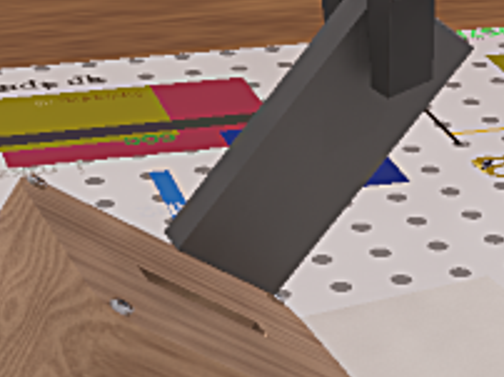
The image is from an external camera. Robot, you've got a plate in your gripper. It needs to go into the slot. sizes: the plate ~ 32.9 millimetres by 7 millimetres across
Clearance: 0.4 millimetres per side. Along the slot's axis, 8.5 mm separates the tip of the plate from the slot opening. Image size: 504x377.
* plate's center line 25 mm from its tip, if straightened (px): (281, 169)

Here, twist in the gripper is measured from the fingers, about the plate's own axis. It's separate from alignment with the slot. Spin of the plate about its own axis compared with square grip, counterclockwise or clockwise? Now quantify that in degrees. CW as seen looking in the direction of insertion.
0 deg

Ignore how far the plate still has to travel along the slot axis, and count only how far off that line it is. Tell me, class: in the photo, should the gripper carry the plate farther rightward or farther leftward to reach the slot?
It should carry it farther rightward.

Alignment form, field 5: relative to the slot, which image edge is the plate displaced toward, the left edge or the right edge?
Left edge
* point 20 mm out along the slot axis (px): (252, 226)
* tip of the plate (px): (220, 265)
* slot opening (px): (203, 301)
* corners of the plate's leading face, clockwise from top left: (162, 232), (260, 278), (274, 296), (177, 250)
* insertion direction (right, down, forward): [-0.53, 0.82, 0.20]

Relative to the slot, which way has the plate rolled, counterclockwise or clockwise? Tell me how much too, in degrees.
13 deg counterclockwise
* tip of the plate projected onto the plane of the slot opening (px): (199, 296)
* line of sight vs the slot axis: 77 deg

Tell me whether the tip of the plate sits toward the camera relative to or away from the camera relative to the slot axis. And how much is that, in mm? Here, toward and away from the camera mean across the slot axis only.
Hard to tell from this view: somewhere between 7.0 mm toward and 4.0 mm away. I'd look again from closer, or from another side.

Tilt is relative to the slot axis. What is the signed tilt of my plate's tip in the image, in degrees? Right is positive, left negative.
-6°

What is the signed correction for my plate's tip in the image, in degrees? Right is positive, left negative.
6°
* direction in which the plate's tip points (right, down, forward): [-0.61, 0.76, 0.23]
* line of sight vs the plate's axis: 77 deg
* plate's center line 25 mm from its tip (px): (290, 176)
